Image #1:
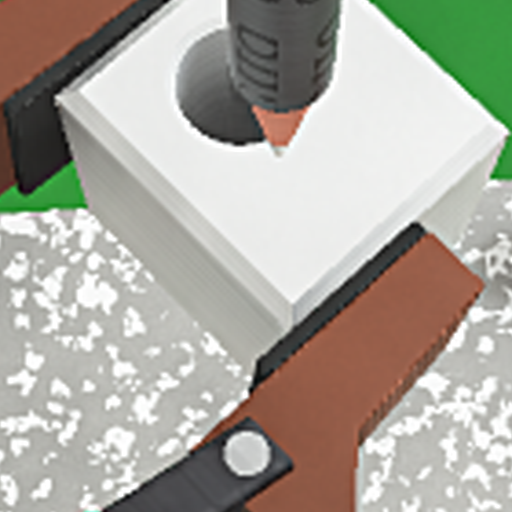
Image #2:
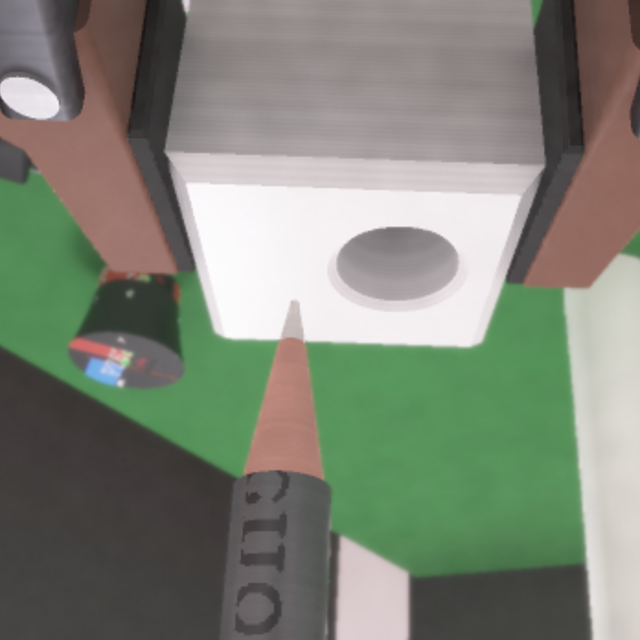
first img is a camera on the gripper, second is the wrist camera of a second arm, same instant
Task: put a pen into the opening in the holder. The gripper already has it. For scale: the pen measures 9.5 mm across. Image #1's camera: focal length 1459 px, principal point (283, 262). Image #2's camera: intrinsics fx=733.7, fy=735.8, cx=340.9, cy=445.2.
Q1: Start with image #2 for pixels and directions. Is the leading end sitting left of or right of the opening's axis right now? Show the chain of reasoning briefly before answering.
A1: Leading end at (294, 301), opening at (397, 272)
Gap along the axis ≈ 8.1 mm
Pushed straight in, it lands at (299, 241)
Its miss has a component of 99.2 px left
Scale that way ≈ 8.59 px/mm
Offset = 99.2 / 8.59 = 11.5 mm
Answer: left
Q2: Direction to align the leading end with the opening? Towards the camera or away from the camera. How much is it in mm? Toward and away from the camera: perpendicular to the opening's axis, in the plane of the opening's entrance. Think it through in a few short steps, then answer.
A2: Image #2: leading end at (294, 301), opening at (397, 272)
Image #1: leading end at (279, 153), opening at (240, 81)
Let g be the gap along the axis, d the offset away from image #2's camera, and s the offset to the right in image #2
s ≈ -11.6 mm
In image #2 it looks 3.0 mm out along the axis: 0.81 g + 0.59 d + 0.05 s = 3.0
In image #1 it looks 4.1 mm across the axis (right is positive): 0.73 d - 0.68 s = 4.1
Solving: g = 8.2 mm, d = -5.2 mm
Answer: 5.2 mm away
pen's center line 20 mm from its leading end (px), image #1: (282, 71)
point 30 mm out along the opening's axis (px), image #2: (395, 513)
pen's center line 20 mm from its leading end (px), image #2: (283, 474)
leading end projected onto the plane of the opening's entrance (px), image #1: (277, 181)
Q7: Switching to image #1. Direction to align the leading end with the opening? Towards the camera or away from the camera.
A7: away
